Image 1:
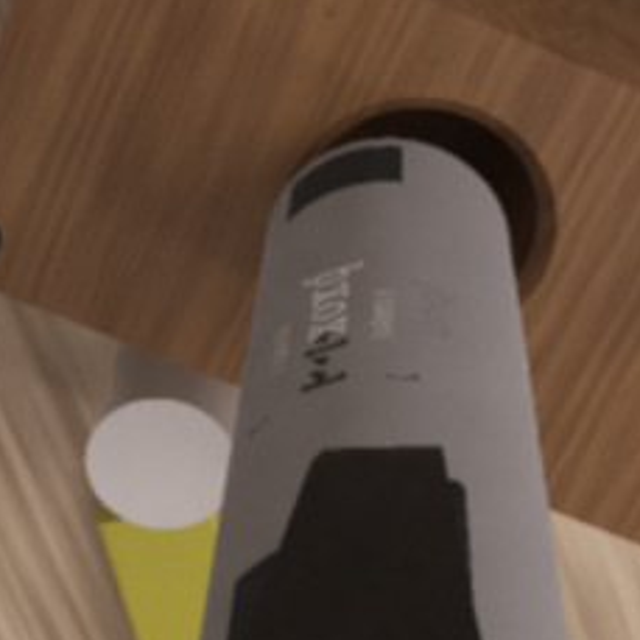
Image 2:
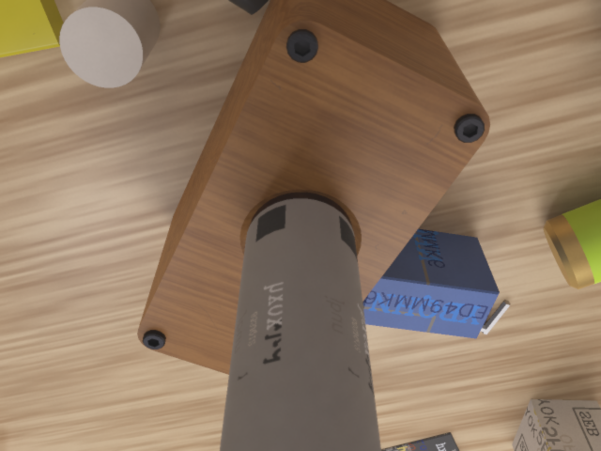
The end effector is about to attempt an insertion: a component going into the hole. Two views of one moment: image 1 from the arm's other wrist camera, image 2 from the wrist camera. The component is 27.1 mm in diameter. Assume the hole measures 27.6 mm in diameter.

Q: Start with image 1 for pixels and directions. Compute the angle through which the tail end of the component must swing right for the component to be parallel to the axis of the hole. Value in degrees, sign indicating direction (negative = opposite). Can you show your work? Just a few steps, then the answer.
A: Tip at (387, 251)
30 mm back along its center line: (385, 395)
If it were straight, that would be at (385, 395)
The difference has a component of 0.0 px left
At about 10.65 px/mm, that's 0.0 / 10.65 = 0.0 mm
Its tail end leans asin(0.0 / 30) = 0° that way
So: 0
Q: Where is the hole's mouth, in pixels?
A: (418, 225)
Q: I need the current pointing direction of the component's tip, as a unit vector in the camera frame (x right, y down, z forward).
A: [0.02, -0.33, 0.94]
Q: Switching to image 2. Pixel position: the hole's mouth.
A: (300, 240)
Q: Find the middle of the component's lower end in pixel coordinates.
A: (300, 244)
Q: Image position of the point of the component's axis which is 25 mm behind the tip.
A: (300, 315)
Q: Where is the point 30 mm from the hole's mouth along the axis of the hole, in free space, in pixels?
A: (300, 323)
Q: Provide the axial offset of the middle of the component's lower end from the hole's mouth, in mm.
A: 6.1
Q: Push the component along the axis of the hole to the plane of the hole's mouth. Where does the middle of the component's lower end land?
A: (300, 229)
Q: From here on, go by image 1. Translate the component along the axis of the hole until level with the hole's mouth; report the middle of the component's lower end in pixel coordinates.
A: (387, 227)
